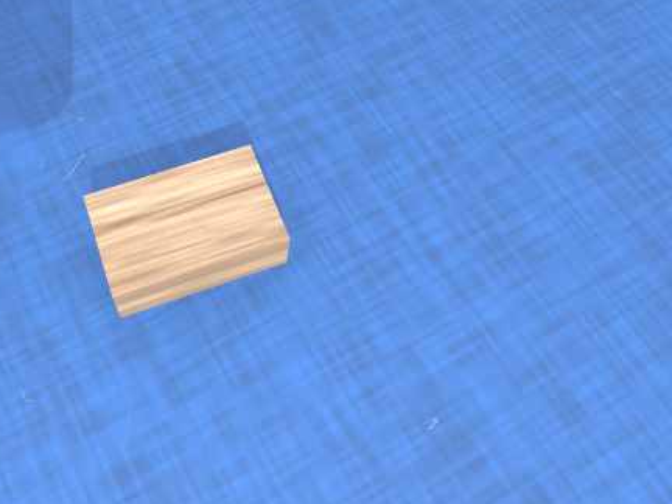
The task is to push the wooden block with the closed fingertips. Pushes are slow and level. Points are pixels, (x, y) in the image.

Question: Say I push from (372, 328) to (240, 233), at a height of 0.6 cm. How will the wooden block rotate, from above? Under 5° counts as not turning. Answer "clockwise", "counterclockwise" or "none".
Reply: counterclockwise
